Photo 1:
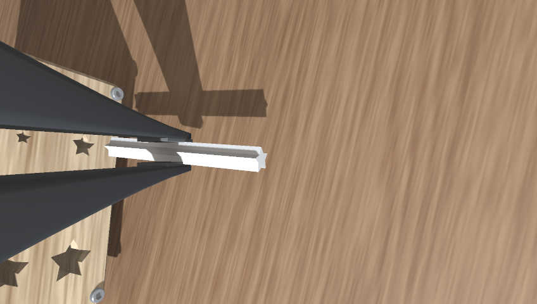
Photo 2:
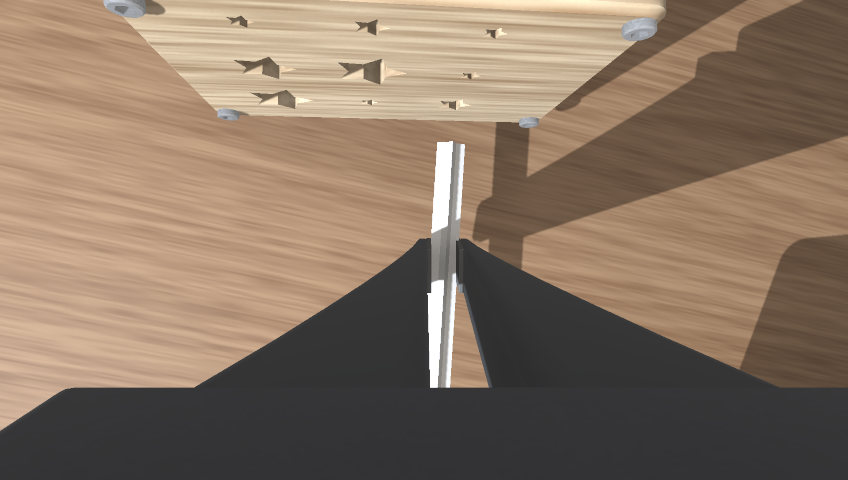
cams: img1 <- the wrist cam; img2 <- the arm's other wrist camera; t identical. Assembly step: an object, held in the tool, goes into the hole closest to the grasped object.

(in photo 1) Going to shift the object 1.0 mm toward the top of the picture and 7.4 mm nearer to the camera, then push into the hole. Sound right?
No. Tilt the object's tail end 4° toward the top of the picture, pivoting on its tip. Turn it 18° clockwise, as seen from its tail end. Then make that move, and slide it straight in.
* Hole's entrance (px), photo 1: [83, 145]
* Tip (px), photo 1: [112, 147]
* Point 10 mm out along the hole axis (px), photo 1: [97, 145]
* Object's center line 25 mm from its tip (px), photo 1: [150, 150]
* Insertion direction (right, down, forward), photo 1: [-0.89, 0.01, 0.45]
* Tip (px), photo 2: [450, 144]
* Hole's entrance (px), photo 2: [453, 104]
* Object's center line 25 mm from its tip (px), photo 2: [445, 219]
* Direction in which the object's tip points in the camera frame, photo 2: [0.06, -1.00, 0.04]
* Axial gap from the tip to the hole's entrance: 10.8 mm
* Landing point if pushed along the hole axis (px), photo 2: [450, 111]
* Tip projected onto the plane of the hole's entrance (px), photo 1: [98, 147]
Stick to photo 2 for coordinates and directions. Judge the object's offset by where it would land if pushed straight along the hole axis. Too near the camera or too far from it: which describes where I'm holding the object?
Too far from it.
